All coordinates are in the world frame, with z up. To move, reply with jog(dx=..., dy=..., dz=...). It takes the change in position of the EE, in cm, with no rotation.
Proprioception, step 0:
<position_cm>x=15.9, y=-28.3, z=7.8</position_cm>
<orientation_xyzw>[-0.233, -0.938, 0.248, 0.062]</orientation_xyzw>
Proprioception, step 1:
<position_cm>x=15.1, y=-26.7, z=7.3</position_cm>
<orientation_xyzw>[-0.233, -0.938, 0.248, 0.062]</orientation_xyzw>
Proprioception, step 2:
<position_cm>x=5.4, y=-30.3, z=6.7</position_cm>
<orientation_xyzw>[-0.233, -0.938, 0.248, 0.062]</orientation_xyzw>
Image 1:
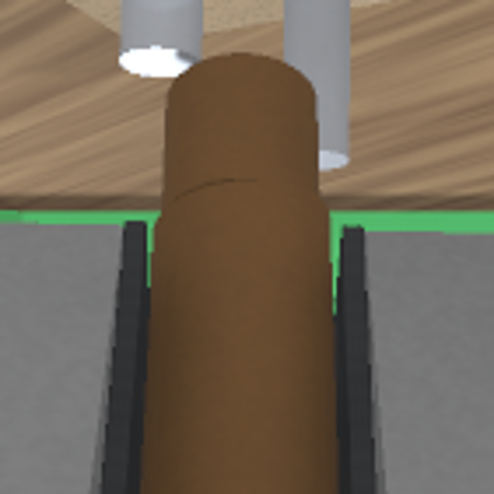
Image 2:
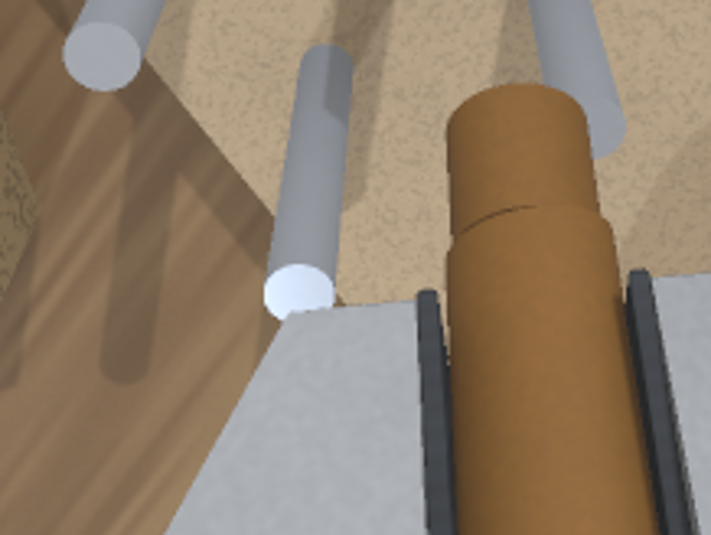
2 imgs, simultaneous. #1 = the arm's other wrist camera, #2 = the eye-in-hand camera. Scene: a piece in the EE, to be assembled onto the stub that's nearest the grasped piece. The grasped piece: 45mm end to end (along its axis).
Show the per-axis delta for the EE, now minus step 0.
x=-10.5, y=-2.0, z=-1.1
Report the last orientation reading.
[-0.233, -0.938, 0.248, 0.062]
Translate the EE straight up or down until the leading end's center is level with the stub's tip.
jog(dx=0.0, dy=0.0, dz=-0.2)
